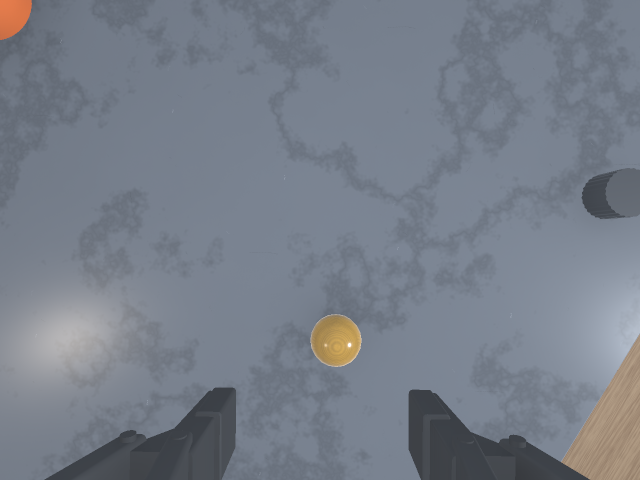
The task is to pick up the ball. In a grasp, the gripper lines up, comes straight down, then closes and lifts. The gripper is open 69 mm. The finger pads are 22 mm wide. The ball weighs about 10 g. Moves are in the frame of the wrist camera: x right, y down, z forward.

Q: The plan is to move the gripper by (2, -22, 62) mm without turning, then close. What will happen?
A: The fingers miss it, and close on air.

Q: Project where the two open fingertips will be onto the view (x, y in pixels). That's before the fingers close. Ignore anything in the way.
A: (263, 328) and (385, 329)

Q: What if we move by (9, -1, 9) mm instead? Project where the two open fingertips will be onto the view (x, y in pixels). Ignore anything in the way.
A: (262, 405) and (425, 407)

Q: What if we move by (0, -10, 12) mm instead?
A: (241, 382) and (400, 383)

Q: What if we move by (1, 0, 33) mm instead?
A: (252, 385) and (394, 387)

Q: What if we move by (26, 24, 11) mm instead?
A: (302, 461) and (463, 463)

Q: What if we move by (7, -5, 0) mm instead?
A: (252, 404) and (425, 406)

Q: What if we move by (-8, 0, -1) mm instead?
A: (215, 419) and (388, 421)

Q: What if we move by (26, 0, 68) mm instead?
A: (306, 363) and (425, 364)

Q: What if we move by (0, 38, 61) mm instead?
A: (260, 434) and (383, 436)
